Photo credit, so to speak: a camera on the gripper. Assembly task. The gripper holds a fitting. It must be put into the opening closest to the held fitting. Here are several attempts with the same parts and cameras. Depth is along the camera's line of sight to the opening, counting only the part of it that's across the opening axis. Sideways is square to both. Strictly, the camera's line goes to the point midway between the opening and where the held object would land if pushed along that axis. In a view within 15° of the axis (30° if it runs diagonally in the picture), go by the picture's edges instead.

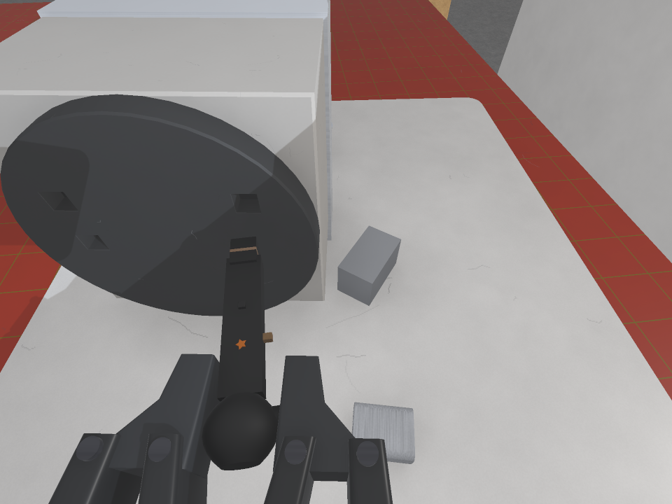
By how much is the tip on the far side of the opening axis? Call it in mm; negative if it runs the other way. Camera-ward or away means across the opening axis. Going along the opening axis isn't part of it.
8
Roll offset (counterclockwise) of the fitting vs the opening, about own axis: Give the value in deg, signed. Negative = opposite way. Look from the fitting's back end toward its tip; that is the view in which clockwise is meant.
0.0
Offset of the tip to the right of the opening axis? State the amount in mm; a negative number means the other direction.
3
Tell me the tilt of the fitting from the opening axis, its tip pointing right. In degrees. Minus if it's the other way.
-8.8

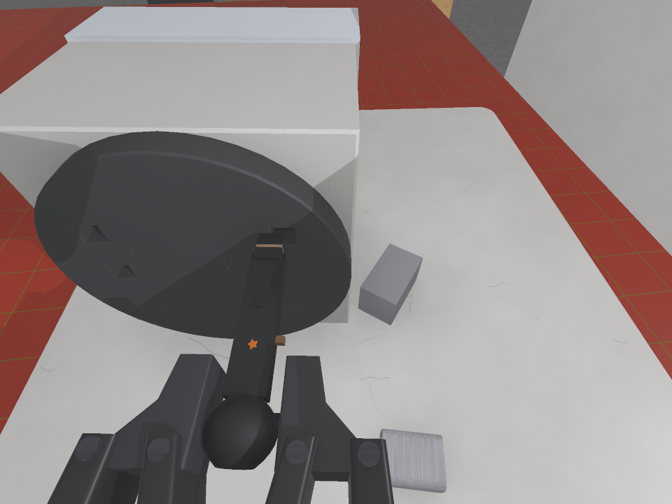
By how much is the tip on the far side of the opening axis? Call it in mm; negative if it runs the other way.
2
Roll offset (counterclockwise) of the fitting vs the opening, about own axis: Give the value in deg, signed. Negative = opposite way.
0.0
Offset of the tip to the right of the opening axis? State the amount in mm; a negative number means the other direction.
-3

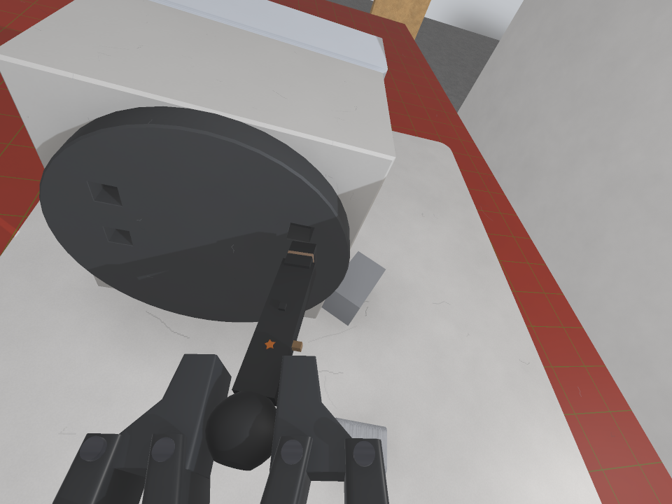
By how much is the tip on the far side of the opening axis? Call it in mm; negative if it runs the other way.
-2
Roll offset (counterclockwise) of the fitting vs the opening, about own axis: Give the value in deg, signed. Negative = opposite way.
15.9
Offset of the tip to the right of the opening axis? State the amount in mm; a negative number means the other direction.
3
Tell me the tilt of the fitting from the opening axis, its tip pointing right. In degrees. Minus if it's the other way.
10.1

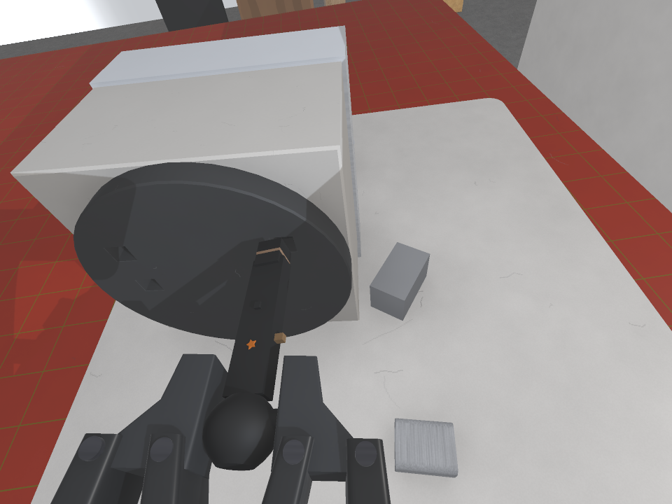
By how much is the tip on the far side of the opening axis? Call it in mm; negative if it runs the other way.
-8
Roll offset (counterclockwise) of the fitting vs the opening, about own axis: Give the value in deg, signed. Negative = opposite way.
11.4
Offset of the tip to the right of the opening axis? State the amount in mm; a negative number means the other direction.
-3
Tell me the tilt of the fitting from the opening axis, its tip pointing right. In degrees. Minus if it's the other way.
0.6
